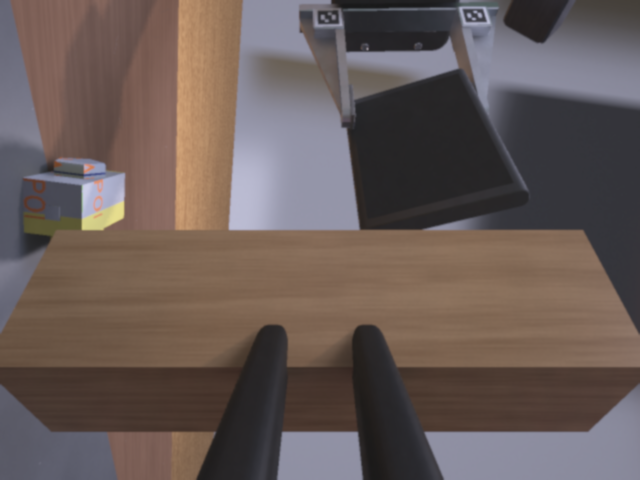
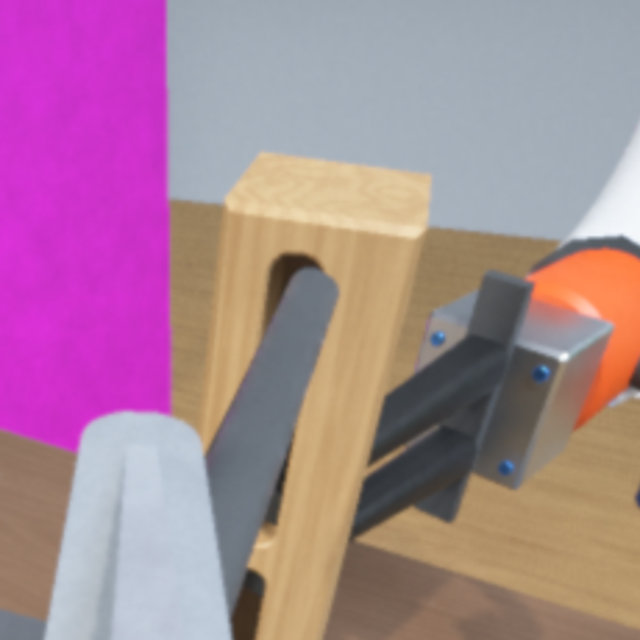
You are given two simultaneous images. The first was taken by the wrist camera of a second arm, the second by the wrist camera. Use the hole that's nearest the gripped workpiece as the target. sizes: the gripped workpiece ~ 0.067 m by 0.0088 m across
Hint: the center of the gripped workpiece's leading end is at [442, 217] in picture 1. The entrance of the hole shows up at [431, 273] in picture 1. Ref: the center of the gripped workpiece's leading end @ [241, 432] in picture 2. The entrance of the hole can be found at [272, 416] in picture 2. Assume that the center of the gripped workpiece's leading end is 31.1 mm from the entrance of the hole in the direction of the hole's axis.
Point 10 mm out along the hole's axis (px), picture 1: [426, 251]
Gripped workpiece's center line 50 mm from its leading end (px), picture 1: [419, 145]
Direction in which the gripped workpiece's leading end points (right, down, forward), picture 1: [0.03, 0.71, -0.70]
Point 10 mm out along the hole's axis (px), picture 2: [265, 435]
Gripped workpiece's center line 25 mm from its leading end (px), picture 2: [212, 497]
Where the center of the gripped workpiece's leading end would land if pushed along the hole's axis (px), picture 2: [265, 371]
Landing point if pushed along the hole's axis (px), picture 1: [458, 279]
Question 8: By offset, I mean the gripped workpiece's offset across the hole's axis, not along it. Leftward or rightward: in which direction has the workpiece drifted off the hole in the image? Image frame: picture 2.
Leftward
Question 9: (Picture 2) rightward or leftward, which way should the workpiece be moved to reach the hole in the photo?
rightward
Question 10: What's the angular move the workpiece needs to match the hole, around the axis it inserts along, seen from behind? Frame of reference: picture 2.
18 degrees counterclockwise
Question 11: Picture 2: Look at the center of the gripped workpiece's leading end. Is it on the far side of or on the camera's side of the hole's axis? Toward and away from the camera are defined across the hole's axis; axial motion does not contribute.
Camera's side
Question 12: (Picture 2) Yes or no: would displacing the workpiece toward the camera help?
No
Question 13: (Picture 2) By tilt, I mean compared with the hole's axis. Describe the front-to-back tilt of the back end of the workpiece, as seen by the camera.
Leaning away from the camera
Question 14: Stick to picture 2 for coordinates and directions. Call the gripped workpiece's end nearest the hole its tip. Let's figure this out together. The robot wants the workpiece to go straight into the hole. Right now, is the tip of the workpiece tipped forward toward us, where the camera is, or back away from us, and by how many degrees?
Forward toward us, 2 degrees.
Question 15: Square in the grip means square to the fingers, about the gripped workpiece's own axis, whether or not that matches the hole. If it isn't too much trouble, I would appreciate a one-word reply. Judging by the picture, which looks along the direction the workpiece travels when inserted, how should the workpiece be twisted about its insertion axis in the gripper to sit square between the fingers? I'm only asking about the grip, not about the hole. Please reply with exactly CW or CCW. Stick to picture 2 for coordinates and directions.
CCW
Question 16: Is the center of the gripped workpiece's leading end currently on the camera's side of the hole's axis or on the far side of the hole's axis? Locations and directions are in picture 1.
Far side
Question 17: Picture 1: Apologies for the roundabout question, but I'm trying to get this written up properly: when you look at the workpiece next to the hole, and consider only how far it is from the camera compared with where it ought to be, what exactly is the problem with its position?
It's too far from the camera
